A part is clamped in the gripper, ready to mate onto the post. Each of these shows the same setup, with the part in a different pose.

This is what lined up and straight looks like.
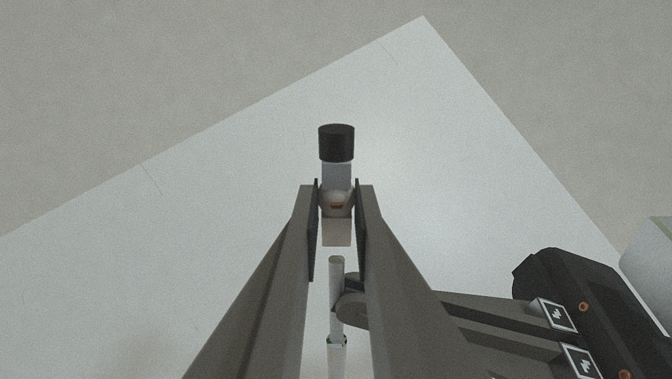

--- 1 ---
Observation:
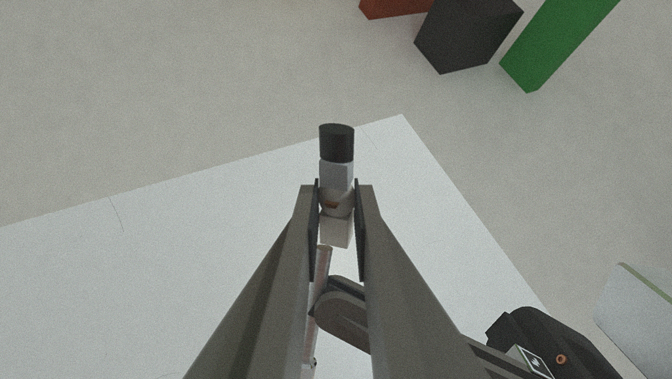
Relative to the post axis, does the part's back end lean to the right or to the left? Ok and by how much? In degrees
8° left

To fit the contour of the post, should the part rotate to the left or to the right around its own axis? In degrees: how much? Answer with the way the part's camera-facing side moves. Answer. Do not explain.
17° right

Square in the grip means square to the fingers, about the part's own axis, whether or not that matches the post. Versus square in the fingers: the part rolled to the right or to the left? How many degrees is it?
17° left

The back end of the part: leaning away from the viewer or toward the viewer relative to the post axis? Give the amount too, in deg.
17° toward

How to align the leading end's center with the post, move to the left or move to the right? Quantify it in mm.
3.7 mm left
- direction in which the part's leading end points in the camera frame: [0.01, 0.80, 0.61]

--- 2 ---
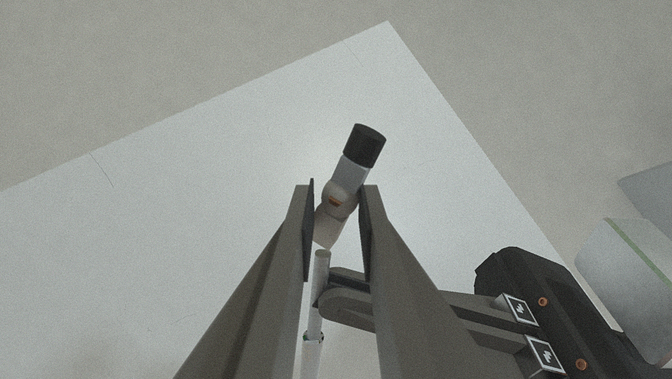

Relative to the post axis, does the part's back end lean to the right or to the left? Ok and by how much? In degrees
14° right

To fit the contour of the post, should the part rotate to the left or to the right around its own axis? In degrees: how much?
30° right

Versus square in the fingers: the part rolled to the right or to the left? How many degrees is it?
25° left

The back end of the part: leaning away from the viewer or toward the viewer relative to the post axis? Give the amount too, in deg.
2° away

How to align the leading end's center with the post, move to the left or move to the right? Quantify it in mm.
1.3 mm right
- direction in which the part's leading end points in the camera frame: [-0.35, 0.77, 0.54]

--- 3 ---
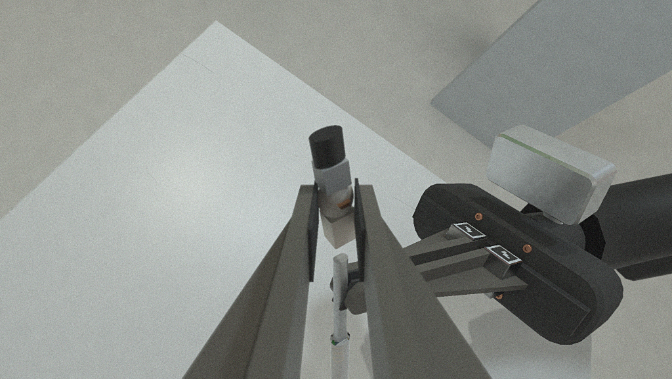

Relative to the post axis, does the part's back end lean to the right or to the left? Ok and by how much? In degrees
6° left

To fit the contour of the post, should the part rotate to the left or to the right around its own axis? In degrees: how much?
4° right

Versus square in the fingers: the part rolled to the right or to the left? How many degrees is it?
32° right

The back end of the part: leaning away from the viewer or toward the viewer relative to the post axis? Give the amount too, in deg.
4° toward

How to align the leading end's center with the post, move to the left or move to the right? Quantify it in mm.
0.3 mm left
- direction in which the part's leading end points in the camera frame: [0.12, 0.74, 0.66]

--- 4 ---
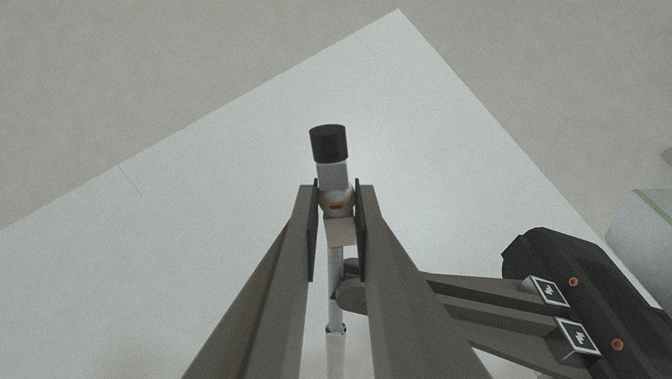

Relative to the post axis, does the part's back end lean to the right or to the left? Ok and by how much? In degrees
6° left

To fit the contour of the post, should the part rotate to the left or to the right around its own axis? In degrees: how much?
4° right

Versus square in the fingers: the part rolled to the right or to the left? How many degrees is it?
0°

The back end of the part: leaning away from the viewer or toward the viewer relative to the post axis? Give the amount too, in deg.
0°

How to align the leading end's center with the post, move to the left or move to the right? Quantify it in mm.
2.4 mm left
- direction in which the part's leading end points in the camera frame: [0.11, 0.79, 0.61]
